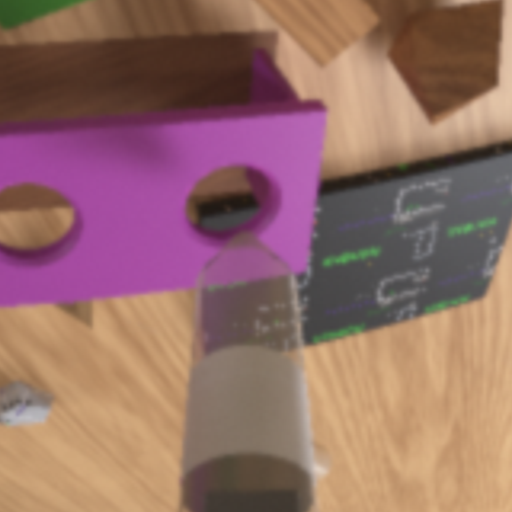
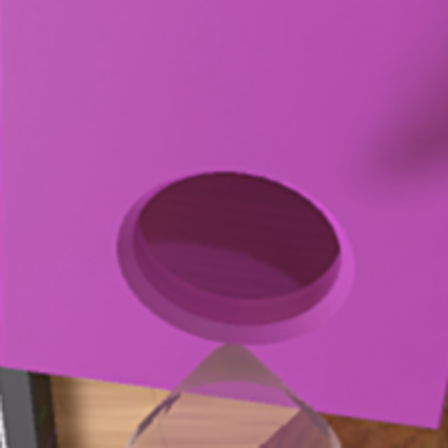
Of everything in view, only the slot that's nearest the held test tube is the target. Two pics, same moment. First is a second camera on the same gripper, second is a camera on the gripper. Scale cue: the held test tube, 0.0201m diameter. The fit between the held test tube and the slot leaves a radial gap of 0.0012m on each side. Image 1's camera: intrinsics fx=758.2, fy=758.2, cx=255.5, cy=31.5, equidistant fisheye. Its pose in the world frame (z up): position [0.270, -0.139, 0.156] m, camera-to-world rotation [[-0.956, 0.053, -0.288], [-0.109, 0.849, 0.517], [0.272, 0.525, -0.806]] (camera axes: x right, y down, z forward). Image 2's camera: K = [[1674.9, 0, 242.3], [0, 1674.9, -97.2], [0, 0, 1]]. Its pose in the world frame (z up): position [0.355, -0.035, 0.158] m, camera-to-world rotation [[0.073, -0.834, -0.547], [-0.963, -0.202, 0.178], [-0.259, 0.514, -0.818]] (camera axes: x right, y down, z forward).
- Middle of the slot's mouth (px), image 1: [231, 206]
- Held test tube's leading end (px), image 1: [246, 240]
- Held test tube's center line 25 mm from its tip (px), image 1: [246, 309]
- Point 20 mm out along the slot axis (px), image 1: [255, 259]
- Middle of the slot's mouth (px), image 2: [234, 261]
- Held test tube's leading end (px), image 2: [231, 365]
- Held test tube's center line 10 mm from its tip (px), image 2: [232, 426]
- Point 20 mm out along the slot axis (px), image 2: [209, 410]
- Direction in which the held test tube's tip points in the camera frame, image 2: [-0.01, -0.30, 0.96]
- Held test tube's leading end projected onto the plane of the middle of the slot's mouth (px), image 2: [248, 257]
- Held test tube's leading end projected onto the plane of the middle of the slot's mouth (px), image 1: [228, 202]

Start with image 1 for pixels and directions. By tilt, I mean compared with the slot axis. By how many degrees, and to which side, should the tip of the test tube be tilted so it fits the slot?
12.6° to the left

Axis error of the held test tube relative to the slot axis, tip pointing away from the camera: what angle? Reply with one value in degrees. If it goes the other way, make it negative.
+11.9

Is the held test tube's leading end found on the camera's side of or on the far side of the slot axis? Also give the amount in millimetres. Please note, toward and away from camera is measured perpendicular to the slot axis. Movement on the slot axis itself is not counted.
1.6 mm to the camera's side

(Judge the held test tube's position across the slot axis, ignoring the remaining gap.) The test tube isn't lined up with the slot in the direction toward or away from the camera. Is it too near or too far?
Too near
